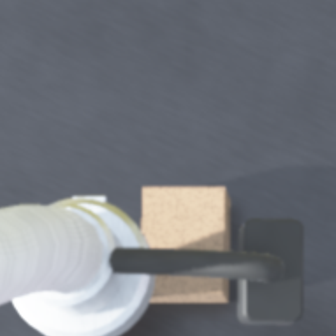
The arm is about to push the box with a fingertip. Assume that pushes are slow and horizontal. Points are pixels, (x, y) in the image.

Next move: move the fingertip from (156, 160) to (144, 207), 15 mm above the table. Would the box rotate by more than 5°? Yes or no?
Yes
